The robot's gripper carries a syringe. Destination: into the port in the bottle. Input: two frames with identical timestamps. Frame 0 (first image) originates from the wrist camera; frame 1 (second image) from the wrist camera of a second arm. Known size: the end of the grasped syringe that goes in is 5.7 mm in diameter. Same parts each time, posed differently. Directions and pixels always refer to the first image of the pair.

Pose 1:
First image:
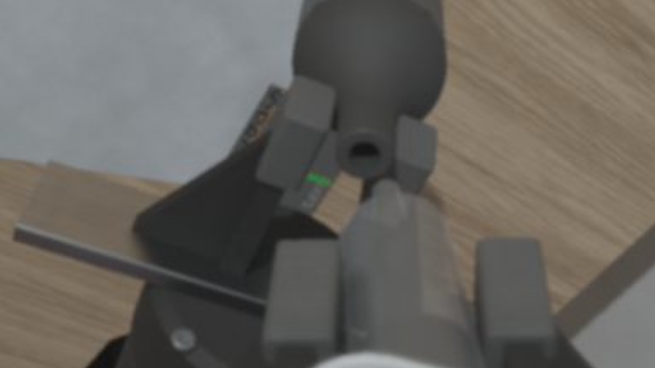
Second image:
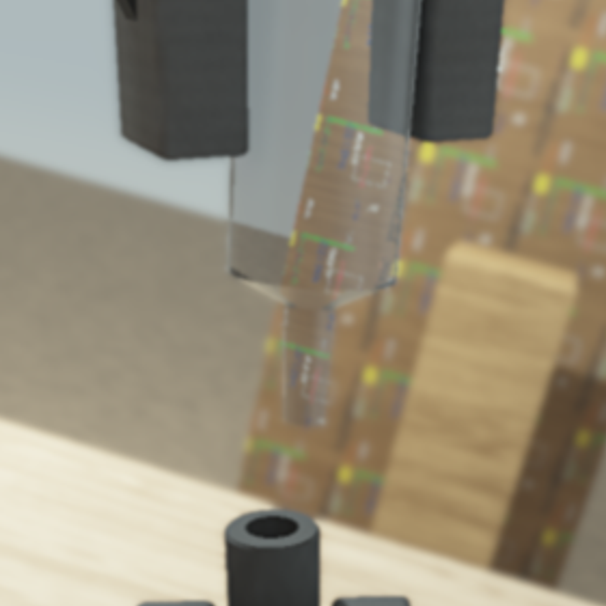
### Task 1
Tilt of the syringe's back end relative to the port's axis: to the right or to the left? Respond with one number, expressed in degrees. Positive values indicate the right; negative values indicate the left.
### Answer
6
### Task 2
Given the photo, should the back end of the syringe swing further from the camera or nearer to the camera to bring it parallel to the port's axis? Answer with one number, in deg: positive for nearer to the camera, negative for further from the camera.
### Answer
-4
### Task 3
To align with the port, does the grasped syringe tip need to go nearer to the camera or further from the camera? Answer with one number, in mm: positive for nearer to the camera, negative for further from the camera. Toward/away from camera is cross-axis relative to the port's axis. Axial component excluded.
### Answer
-0.4
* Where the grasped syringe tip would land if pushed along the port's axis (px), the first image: (386, 154)
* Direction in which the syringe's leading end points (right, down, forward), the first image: [-0.13, -0.51, 0.85]

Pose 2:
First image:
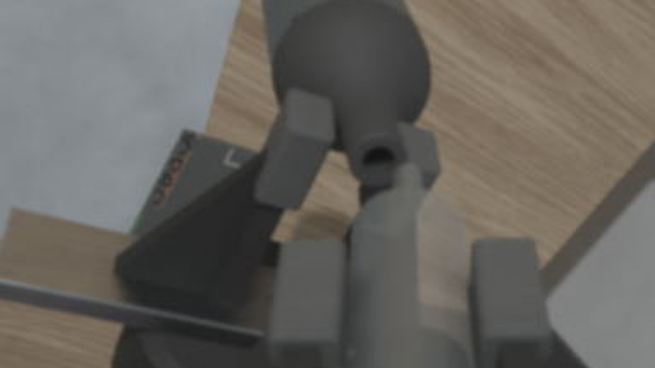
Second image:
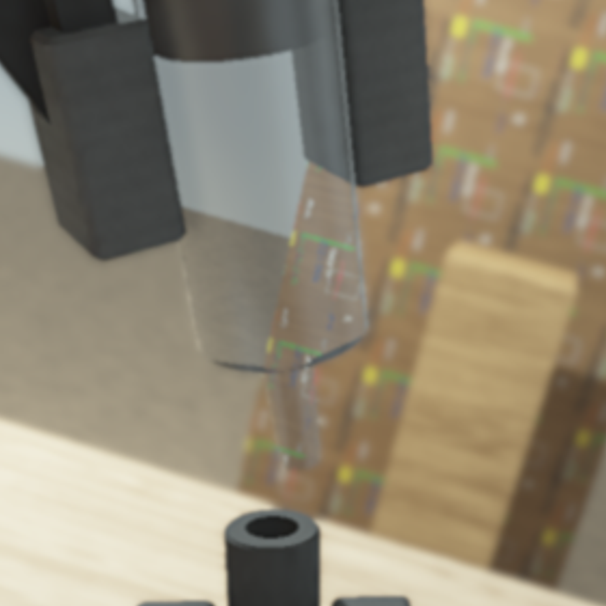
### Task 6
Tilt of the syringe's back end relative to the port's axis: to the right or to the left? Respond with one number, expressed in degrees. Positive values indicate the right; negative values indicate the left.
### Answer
-11
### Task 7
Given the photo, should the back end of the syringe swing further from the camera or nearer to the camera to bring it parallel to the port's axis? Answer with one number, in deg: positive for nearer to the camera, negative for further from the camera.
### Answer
3
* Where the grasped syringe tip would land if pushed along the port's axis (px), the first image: (401, 154)
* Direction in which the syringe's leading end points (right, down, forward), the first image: [-0.03, -0.60, 0.80]

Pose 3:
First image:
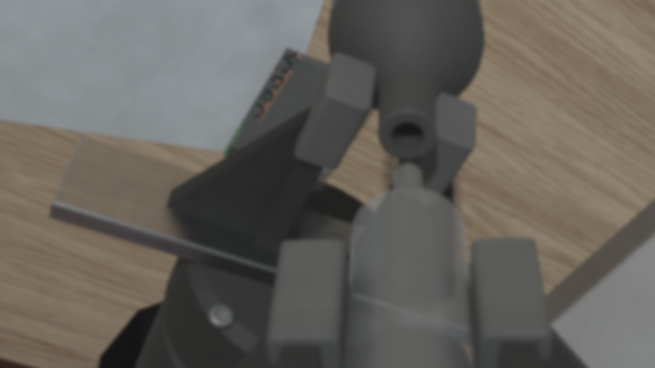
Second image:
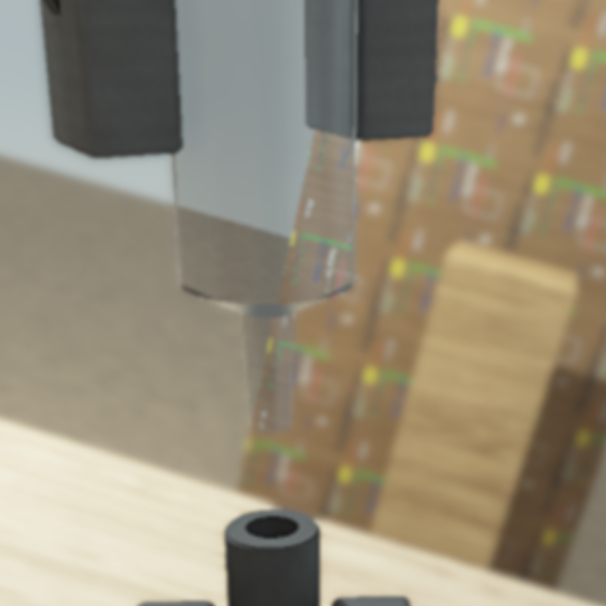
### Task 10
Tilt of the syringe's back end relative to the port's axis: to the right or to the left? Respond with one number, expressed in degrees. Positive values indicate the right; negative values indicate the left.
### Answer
0
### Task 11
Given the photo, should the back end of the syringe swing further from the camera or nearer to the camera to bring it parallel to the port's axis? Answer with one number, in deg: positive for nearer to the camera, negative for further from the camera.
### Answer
0
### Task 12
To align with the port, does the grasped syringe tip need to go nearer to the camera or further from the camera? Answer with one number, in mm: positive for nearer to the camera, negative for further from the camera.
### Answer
0.0
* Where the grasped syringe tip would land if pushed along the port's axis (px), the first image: (407, 135)
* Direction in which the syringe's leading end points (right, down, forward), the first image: [-0.03, -0.60, 0.80]

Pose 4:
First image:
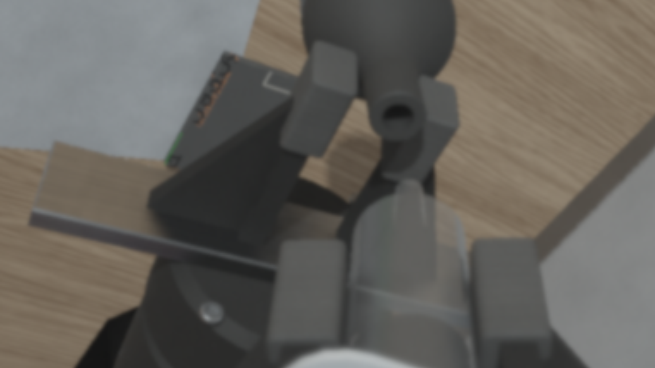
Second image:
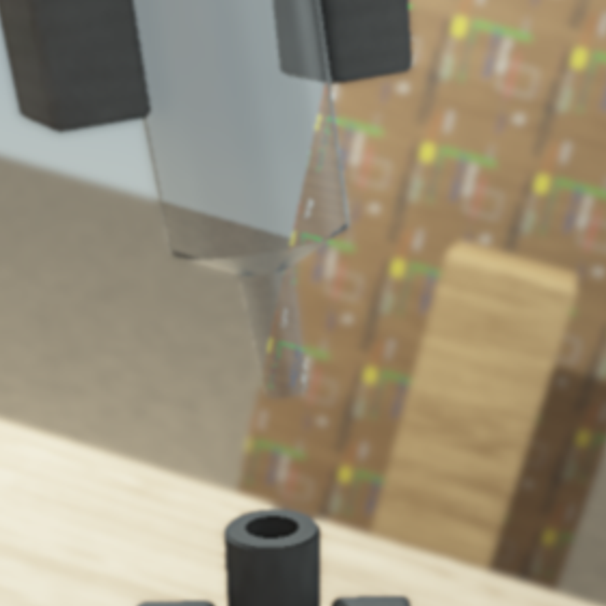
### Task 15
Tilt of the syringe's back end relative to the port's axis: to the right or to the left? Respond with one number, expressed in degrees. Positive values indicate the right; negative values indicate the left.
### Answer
-6
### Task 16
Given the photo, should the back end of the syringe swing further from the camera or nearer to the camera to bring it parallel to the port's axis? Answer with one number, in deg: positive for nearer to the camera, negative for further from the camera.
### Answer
-7
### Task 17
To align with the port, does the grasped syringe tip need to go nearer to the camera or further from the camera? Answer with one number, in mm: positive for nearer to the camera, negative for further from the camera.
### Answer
4.1
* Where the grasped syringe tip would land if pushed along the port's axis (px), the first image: (398, 136)
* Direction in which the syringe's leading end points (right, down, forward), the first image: [-0.03, -0.51, 0.86]
